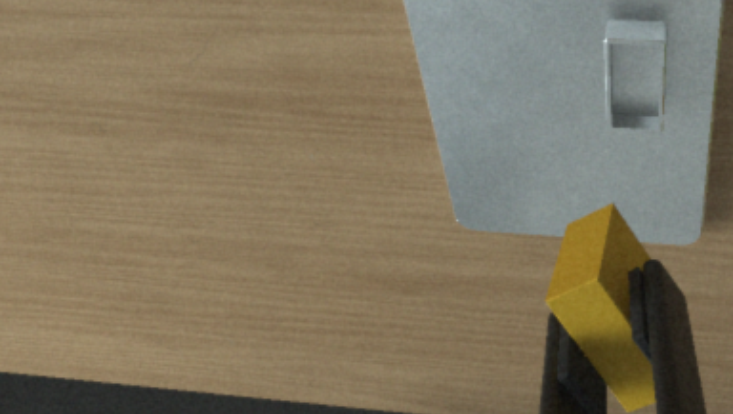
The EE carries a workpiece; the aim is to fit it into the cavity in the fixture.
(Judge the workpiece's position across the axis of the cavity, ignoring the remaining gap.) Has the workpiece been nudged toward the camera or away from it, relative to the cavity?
Toward it

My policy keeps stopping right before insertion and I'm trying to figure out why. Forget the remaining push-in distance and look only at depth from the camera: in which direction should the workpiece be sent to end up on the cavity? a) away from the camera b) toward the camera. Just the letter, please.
a

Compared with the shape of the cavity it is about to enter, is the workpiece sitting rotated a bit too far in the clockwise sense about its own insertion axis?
No

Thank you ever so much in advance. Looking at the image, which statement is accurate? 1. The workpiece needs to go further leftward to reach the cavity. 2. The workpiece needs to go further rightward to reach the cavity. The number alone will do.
1

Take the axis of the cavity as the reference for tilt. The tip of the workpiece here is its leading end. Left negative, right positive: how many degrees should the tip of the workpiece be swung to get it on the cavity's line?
-2°

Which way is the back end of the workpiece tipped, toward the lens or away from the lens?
Toward the lens

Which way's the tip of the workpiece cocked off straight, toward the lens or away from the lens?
Away

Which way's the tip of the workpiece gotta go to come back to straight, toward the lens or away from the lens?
Toward
